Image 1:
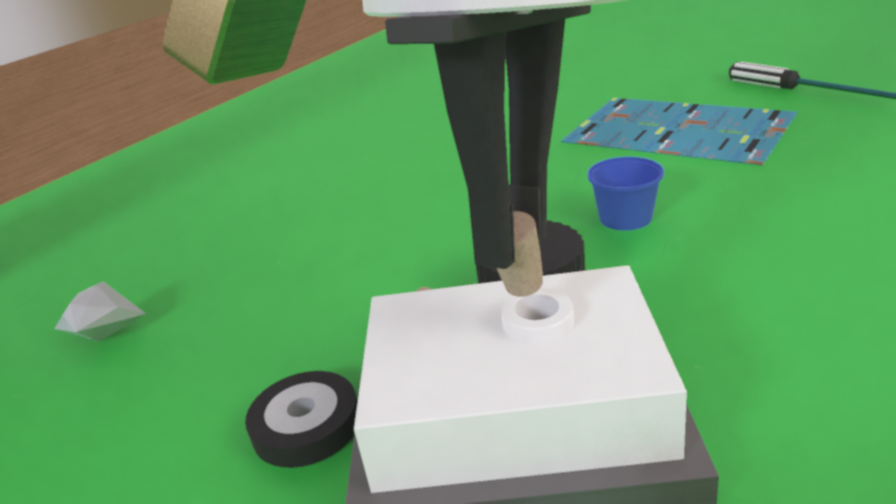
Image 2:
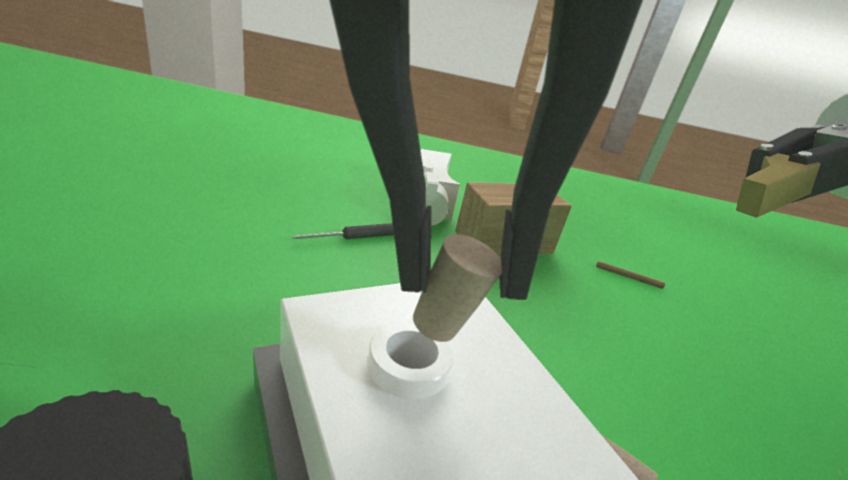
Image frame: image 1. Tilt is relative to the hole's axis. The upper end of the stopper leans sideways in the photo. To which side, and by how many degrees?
Left, 6°
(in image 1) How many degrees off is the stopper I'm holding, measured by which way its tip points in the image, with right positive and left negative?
6°
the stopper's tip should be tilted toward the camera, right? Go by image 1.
yes
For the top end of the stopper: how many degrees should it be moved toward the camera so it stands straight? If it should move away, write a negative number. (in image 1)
-11°
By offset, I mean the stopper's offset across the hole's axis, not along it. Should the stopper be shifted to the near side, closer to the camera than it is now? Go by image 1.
No
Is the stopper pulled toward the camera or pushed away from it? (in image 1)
pulled
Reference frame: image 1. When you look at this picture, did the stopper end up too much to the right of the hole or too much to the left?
left
